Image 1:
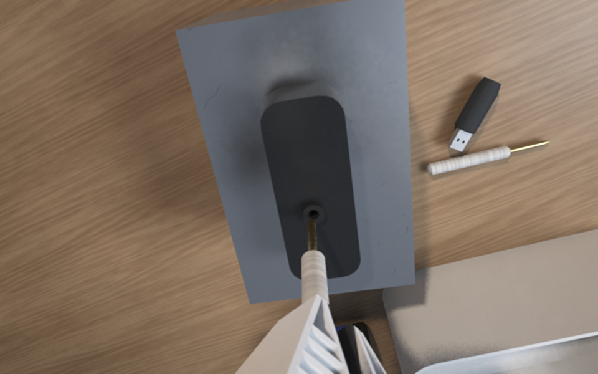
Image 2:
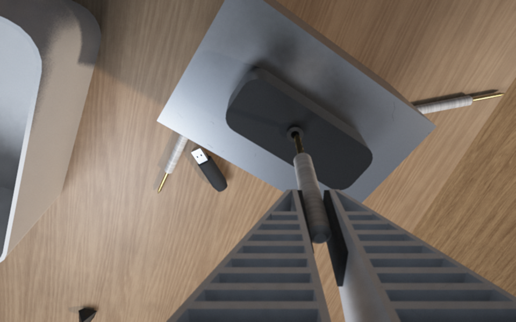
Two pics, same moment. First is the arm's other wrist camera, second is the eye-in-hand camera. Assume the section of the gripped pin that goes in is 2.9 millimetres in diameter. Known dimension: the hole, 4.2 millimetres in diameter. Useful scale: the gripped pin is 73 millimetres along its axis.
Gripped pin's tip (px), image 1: x=311, y=217
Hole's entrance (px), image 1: x=313, y=214
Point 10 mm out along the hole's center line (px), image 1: x=314, y=229
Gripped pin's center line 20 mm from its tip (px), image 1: x=312, y=249
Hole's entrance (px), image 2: x=295, y=134
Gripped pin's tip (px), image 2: x=296, y=134
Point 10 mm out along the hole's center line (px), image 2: x=297, y=144
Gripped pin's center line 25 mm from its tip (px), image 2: x=302, y=159
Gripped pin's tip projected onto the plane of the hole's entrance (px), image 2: x=296, y=133
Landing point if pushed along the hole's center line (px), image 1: x=310, y=215
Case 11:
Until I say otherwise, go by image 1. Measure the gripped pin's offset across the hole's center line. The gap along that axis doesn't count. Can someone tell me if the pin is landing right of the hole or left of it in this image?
It's landing left of it.
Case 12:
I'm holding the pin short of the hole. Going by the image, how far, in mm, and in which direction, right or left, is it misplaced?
1 mm, left
